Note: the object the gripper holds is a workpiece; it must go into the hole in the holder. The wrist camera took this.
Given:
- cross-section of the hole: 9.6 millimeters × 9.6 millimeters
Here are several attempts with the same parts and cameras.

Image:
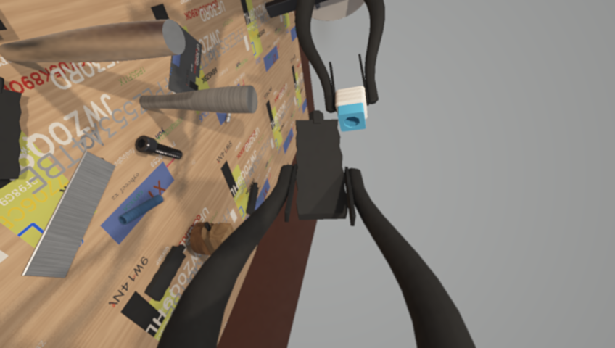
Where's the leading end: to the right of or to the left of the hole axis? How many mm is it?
Left, 23 mm
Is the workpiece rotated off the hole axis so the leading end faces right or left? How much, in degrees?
Left, 5 deg
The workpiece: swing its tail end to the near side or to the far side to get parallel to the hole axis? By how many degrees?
Far side, 1 deg
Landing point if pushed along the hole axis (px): x=316, y=104
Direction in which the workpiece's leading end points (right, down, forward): [-0.03, -0.84, 0.54]

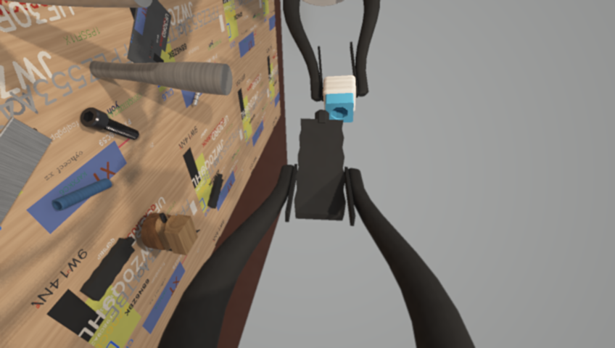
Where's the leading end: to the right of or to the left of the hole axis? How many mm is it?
Left, 11 mm
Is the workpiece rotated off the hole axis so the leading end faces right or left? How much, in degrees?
Left, 1 deg
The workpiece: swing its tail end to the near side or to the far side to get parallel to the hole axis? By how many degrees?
0 deg
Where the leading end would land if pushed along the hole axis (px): x=322, y=110
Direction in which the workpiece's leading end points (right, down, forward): [0.05, -0.85, 0.52]

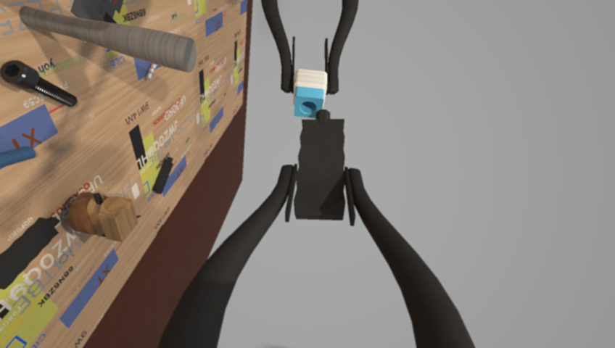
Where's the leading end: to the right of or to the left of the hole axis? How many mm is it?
Right, 9 mm
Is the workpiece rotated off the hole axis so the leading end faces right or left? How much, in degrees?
0 deg
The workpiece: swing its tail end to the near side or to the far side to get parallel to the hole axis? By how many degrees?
0 deg
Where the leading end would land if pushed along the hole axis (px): x=323, y=110
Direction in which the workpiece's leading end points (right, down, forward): [0.06, -0.85, 0.52]

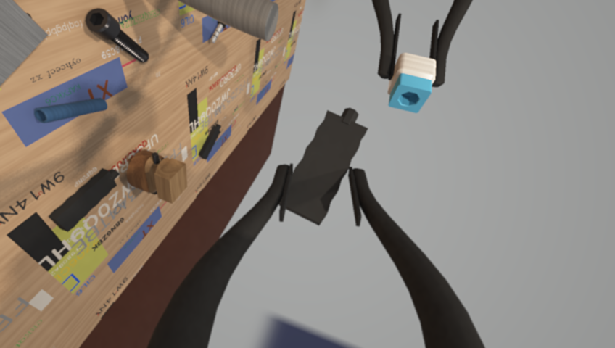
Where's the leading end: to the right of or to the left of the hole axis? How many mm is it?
Left, 30 mm
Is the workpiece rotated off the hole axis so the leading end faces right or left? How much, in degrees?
Right, 13 deg
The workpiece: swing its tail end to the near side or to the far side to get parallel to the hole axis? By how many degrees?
Near side, 4 deg
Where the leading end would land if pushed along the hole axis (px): x=352, y=106
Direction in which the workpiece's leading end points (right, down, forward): [0.45, -0.83, 0.33]

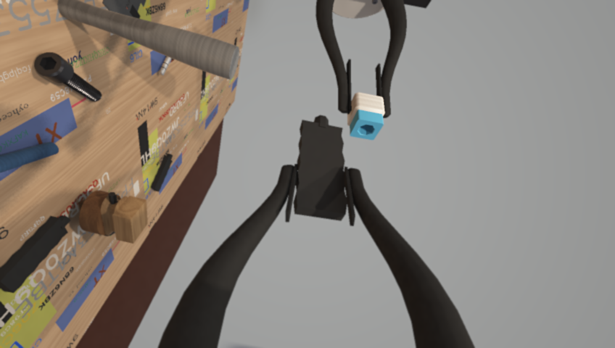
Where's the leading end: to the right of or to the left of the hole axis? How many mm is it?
Left, 28 mm
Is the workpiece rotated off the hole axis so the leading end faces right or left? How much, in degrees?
Left, 2 deg
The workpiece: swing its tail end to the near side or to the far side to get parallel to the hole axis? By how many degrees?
Far side, 7 deg
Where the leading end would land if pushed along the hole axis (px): x=321, y=119
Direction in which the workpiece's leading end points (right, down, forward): [0.04, -0.78, 0.62]
